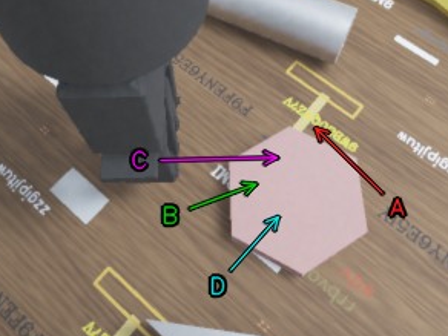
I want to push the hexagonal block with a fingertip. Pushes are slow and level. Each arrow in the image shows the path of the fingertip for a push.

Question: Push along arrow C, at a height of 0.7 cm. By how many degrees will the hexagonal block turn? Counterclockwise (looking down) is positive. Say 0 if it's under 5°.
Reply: -26

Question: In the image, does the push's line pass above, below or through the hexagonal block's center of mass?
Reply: Above it

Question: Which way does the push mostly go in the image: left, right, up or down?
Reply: right

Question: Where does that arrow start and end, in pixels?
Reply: From (160, 160) to (276, 157)
